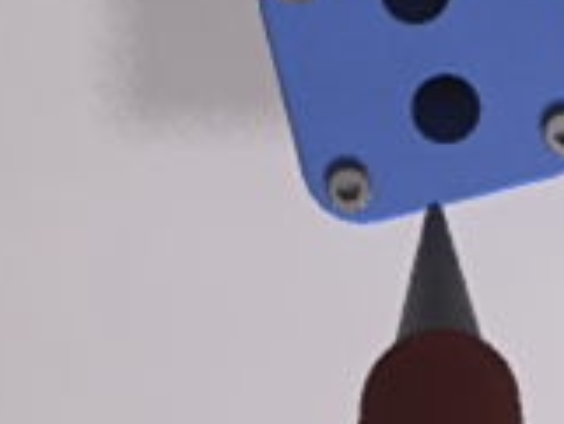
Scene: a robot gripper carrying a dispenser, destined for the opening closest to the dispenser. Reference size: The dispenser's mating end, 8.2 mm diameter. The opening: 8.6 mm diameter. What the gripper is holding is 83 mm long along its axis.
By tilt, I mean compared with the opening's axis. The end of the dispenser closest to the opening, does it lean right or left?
It leans left.
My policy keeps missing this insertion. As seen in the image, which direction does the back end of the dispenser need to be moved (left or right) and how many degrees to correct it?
Left, 2 degrees
